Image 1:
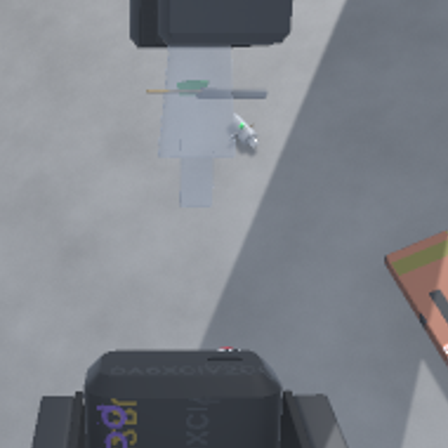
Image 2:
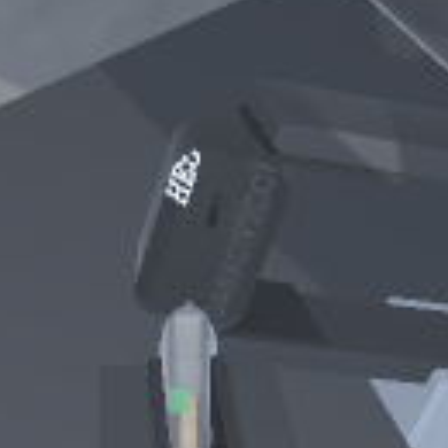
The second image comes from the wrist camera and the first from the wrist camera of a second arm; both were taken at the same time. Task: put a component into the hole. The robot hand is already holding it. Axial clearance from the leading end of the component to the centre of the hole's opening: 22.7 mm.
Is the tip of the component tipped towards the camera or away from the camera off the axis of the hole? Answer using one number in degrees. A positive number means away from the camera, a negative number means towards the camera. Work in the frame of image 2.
1

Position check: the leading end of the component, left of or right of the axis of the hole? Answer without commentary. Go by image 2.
left

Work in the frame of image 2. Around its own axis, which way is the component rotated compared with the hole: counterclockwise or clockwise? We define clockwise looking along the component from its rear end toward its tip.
counterclockwise

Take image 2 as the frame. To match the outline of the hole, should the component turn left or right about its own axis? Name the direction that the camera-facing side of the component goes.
right

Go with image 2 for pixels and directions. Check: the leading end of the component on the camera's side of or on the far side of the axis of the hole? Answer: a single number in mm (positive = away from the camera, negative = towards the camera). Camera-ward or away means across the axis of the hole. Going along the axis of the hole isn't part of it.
3.3

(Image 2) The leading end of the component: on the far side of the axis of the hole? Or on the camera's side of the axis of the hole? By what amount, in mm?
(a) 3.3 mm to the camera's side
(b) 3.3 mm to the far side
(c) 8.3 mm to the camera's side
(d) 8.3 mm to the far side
b

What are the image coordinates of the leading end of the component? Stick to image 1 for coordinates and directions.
(195, 206)

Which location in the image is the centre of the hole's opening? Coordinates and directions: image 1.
(224, 359)

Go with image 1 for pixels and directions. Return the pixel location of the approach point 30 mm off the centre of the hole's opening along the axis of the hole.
(229, 156)

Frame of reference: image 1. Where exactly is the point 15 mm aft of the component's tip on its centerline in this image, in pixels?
(198, 100)

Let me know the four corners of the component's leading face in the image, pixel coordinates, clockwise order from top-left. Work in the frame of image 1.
(178, 207), (209, 206), (213, 206), (181, 207)

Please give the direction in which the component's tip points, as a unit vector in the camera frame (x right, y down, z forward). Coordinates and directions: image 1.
[0.01, 0.97, 0.25]

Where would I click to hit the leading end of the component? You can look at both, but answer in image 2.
(188, 317)

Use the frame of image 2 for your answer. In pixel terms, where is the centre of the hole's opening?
(216, 210)

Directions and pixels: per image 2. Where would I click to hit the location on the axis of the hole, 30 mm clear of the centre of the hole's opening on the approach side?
(221, 326)

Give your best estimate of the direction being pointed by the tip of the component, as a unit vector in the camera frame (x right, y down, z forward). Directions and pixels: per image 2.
[0.12, -0.48, 0.87]

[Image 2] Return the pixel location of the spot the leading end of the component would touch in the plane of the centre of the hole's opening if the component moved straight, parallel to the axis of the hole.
(189, 231)

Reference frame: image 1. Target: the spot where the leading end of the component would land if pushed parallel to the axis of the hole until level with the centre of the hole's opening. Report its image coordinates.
(194, 354)
